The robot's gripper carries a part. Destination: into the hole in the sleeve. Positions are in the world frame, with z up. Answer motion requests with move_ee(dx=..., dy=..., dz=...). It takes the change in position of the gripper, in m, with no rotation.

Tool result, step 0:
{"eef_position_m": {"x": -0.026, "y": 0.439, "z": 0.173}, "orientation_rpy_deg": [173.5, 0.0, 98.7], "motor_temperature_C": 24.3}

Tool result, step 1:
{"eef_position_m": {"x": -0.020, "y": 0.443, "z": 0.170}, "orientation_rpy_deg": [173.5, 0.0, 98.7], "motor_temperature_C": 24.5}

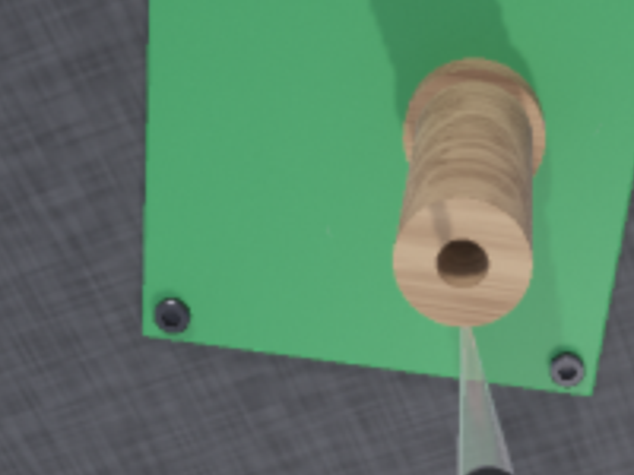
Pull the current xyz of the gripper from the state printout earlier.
{"x": -0.020, "y": 0.443, "z": 0.170}
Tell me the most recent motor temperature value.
24.5 C
